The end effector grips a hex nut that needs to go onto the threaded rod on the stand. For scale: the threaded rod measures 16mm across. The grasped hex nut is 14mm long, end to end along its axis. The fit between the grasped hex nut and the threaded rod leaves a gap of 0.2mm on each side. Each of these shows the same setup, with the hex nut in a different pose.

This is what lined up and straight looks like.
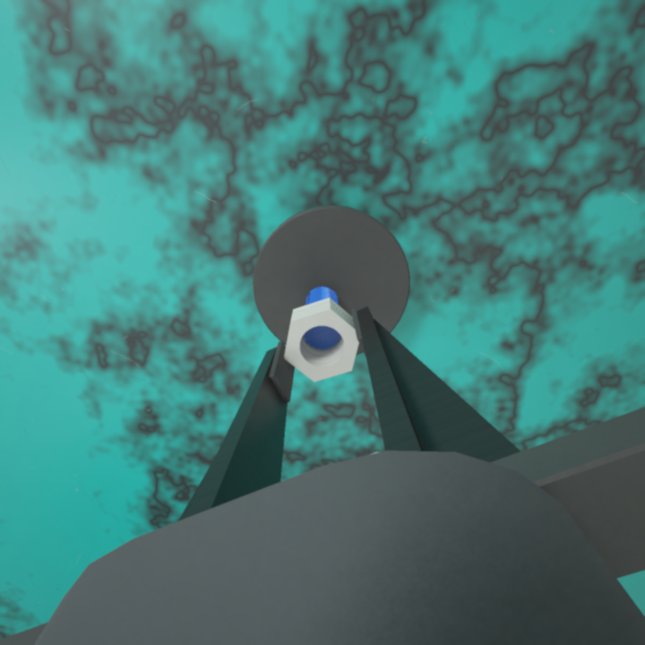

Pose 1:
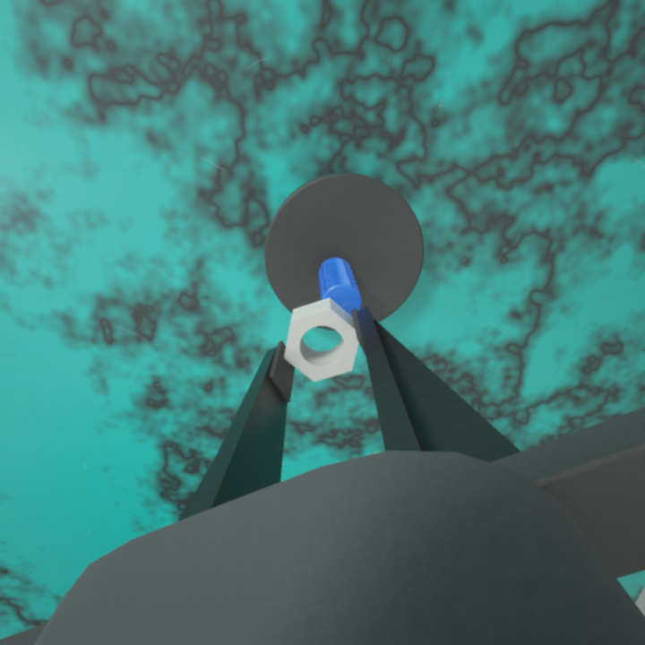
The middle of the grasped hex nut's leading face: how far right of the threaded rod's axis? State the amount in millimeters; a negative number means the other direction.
-9
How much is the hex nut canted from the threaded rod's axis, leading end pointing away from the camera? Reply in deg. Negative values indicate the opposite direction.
4
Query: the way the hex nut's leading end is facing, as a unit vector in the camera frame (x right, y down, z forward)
[0.00, -0.35, 0.94]

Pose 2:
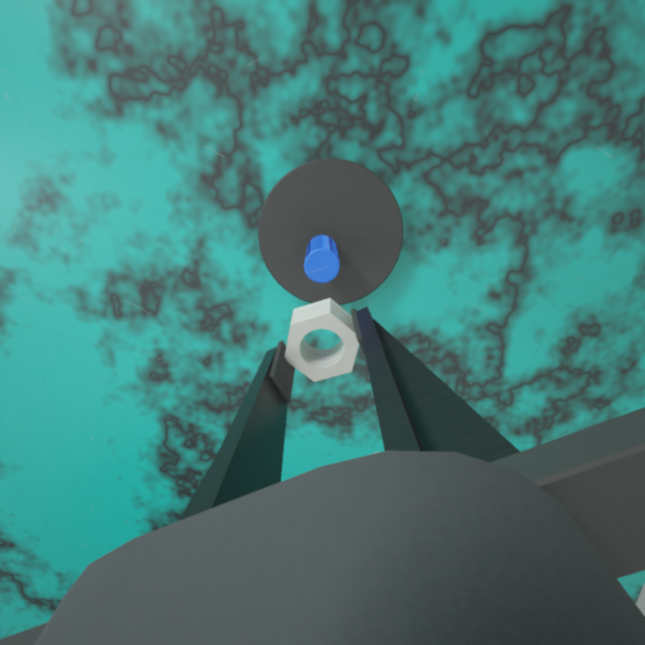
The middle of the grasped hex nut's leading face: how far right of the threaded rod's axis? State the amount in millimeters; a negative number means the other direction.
0
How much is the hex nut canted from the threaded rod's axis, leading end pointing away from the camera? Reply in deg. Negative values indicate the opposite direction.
-5
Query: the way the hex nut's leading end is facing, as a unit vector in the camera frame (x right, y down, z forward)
[0.02, -0.44, 0.90]

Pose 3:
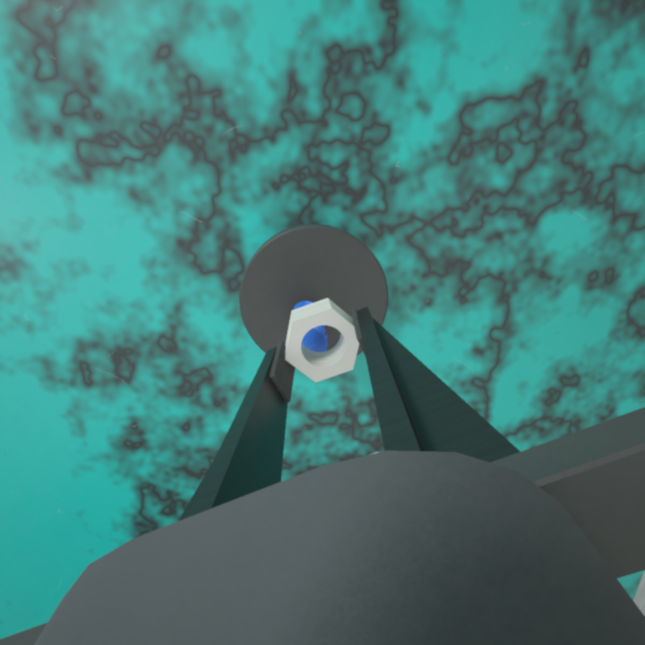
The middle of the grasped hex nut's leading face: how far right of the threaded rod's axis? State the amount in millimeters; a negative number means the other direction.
5
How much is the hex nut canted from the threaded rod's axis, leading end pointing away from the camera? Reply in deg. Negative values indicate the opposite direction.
0
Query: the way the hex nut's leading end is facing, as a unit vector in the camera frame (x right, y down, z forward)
[-0.09, -0.32, 0.94]

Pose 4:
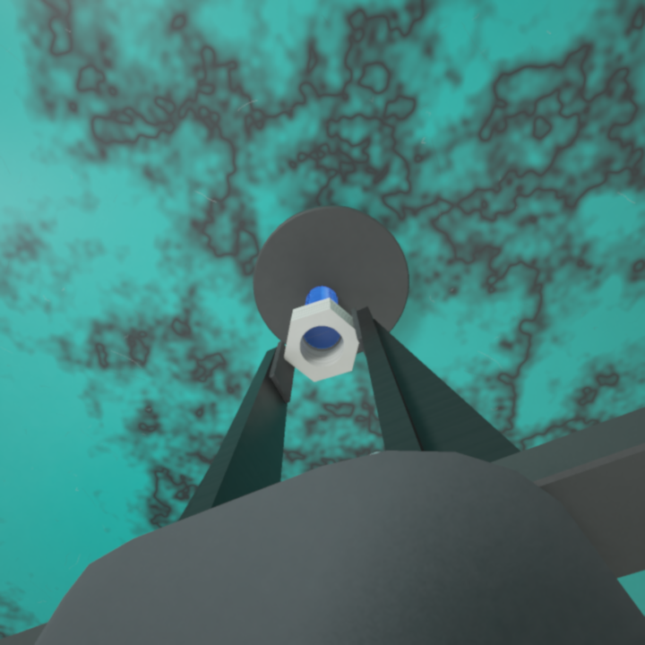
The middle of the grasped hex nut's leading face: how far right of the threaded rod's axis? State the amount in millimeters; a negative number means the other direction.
0
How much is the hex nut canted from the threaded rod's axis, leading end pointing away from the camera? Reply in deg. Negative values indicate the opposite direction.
0
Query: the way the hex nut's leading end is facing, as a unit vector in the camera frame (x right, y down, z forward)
[0.00, -0.35, 0.94]
